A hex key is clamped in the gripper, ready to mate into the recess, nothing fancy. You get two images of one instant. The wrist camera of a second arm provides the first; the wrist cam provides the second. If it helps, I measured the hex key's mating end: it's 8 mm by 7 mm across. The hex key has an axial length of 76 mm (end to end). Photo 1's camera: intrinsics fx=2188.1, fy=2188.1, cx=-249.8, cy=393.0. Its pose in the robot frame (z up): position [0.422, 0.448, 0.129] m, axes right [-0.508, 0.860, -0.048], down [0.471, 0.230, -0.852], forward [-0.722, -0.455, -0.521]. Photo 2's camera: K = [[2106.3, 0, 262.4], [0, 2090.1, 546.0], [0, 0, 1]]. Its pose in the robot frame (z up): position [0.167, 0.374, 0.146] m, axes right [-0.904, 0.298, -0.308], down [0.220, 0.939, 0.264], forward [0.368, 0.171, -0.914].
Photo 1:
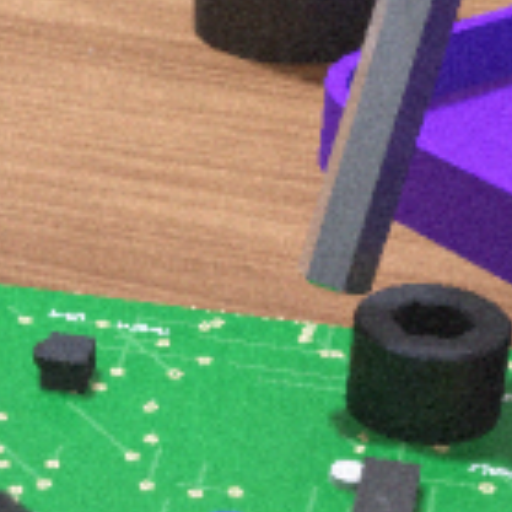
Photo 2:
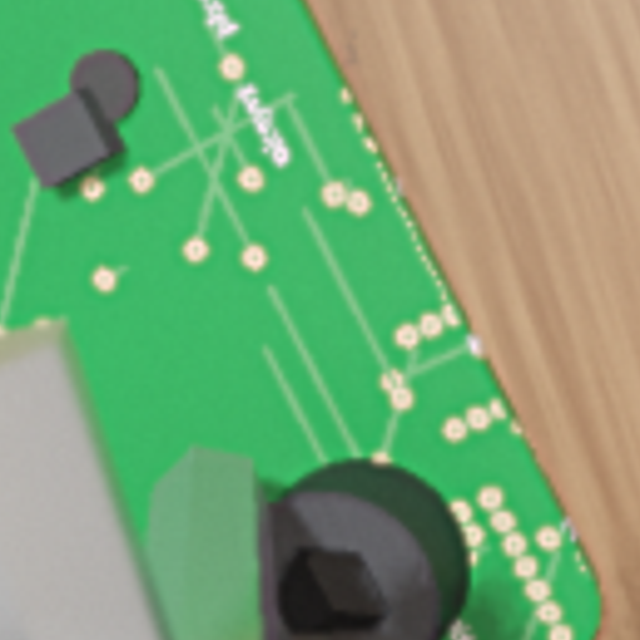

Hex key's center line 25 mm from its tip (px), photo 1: [403, 49]
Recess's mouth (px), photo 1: [433, 318]
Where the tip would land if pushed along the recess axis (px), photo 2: [229, 485]
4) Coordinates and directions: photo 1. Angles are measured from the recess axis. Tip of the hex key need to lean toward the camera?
No
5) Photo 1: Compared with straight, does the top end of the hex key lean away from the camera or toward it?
away
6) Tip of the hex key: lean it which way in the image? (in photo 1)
Right
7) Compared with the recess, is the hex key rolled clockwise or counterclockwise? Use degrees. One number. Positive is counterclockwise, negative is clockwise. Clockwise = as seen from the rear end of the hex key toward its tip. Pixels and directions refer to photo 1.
-12
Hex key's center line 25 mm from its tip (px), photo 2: [208, 614]
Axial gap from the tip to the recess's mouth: 3.8 mm
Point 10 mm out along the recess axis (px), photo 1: [444, 232]
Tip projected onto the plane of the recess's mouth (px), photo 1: [328, 315]
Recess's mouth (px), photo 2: [325, 604]
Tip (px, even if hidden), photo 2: [211, 498]
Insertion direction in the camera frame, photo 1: [0.05, 0.85, 0.52]
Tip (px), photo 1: [332, 284]
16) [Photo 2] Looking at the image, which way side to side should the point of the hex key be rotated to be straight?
Right
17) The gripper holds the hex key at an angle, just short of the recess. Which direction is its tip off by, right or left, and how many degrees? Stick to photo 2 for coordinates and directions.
Left, 19 degrees
